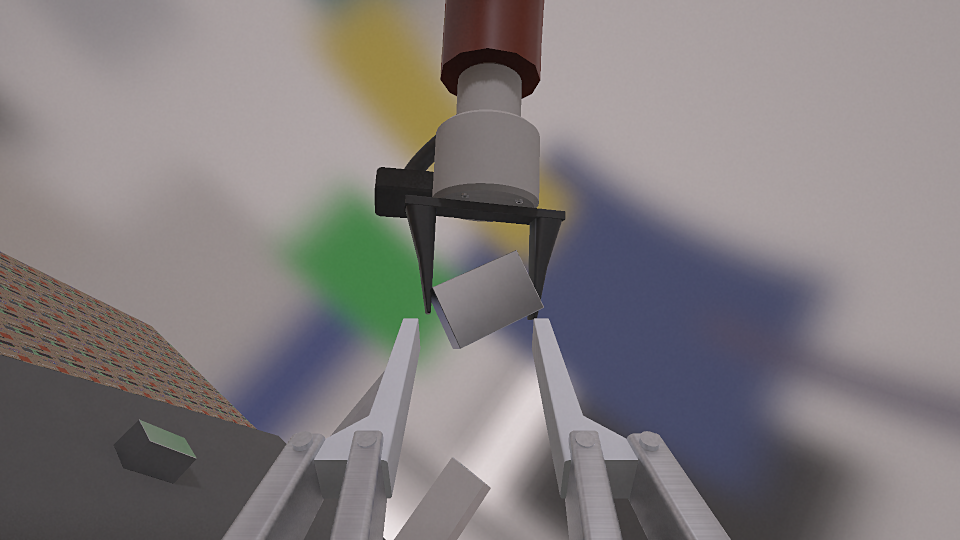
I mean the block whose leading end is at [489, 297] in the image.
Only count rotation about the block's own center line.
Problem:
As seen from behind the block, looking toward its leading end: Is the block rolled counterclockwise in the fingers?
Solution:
No
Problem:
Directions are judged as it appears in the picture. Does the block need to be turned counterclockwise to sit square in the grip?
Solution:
No
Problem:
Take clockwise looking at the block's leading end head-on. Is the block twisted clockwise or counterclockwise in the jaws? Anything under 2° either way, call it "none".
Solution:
Counterclockwise
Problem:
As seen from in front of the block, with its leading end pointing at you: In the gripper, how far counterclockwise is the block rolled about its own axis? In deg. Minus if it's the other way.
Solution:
28
